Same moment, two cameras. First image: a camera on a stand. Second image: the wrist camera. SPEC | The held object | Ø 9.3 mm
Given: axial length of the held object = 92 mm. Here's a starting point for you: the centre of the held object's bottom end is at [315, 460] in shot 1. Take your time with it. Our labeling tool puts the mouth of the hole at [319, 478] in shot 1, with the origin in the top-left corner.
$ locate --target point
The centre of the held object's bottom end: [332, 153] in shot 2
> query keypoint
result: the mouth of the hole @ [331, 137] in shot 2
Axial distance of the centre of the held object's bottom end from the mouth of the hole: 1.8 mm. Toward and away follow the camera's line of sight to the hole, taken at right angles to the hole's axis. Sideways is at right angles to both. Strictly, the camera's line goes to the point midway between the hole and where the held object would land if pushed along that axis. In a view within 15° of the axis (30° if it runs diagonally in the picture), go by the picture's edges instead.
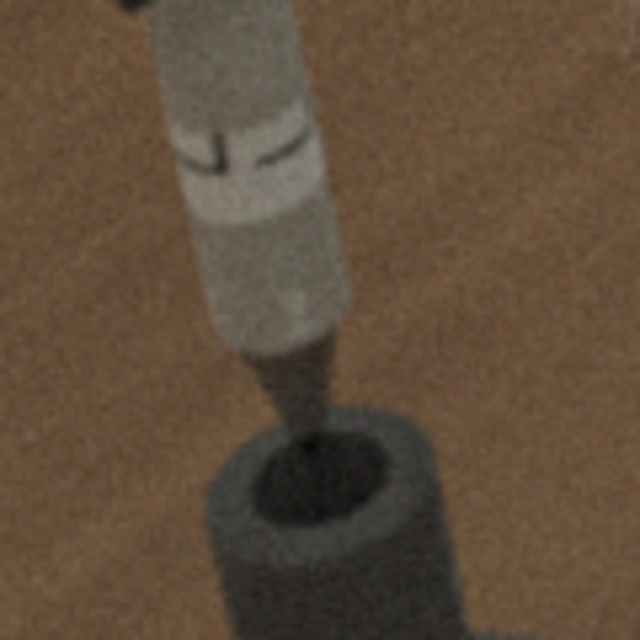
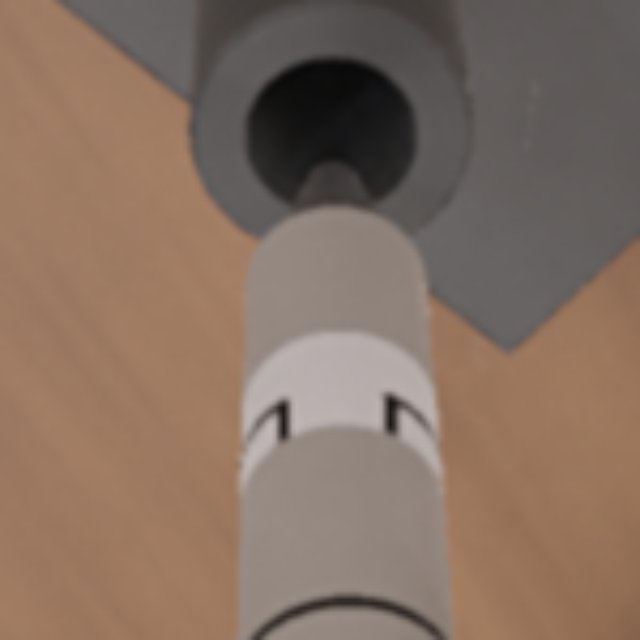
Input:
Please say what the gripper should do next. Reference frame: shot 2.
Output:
It's lined up and straight, so slide it straight in.
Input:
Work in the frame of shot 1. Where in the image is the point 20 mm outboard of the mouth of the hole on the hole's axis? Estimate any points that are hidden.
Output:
[273, 263]
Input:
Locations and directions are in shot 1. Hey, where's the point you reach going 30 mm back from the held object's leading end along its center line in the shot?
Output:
[244, 129]
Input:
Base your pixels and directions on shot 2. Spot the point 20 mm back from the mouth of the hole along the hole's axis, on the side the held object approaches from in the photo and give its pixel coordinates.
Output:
[338, 330]
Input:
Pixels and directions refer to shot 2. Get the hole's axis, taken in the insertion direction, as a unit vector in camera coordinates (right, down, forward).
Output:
[-0.04, -0.67, 0.74]
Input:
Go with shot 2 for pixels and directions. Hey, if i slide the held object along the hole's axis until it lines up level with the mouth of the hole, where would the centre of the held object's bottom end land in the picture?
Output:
[331, 138]
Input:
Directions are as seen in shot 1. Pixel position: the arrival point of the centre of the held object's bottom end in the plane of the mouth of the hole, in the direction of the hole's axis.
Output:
[319, 479]
